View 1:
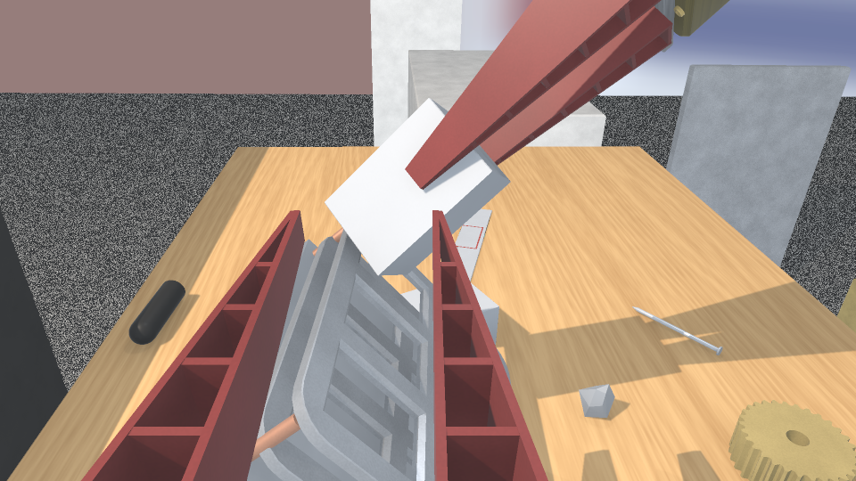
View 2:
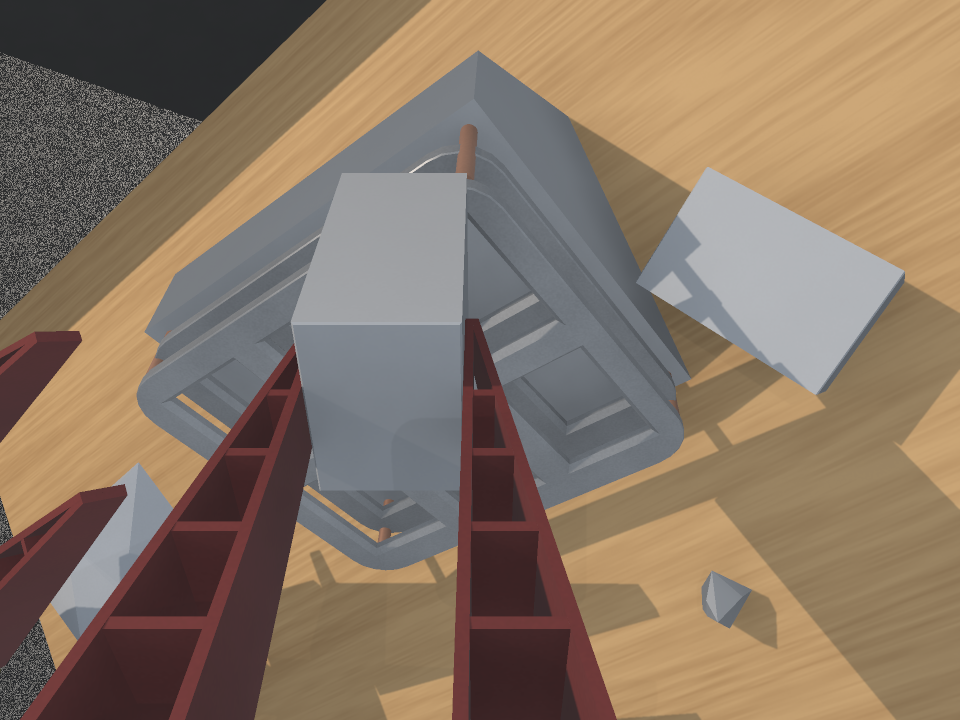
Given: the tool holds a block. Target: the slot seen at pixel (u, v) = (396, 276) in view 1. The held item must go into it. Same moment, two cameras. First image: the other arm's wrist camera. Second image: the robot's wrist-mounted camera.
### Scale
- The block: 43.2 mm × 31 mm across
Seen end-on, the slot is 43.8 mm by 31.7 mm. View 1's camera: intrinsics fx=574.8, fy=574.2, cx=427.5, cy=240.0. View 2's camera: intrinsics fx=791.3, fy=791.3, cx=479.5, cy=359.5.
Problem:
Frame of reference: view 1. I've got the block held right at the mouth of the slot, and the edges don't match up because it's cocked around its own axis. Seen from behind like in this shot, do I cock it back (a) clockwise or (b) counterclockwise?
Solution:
b
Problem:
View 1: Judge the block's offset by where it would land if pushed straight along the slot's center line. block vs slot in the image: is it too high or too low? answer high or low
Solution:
high
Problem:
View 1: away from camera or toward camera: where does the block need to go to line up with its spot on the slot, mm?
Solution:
away from camera, 8.9 mm
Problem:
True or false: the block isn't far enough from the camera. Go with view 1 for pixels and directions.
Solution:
True
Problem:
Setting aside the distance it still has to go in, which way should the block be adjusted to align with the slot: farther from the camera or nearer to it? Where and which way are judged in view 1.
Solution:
Farther
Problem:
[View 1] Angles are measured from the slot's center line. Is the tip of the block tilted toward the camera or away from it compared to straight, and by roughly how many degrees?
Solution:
Toward the camera, 4°
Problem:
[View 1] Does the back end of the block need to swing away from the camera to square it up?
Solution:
No
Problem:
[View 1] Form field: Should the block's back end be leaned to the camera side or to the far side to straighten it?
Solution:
The back end should be leaned 4° to the camera side.
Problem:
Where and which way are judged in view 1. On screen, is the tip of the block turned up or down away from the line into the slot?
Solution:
down
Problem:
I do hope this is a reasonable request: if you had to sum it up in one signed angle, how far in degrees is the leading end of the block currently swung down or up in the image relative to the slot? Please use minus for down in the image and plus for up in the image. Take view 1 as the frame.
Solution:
-5°
